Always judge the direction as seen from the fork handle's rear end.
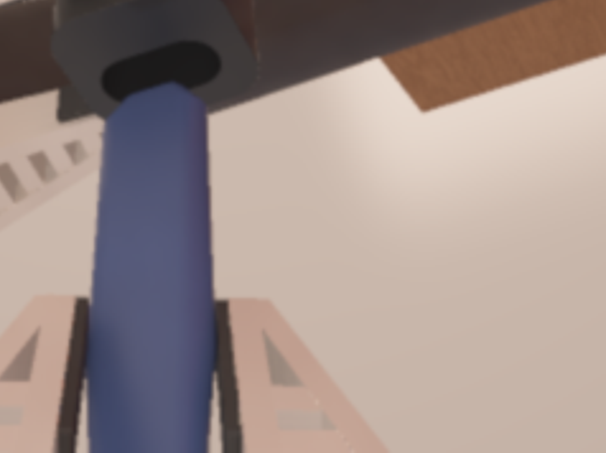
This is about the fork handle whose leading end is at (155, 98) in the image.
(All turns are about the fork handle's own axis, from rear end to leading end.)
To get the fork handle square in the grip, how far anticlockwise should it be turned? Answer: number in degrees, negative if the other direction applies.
-25

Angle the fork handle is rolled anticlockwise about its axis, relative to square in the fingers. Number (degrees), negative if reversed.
25
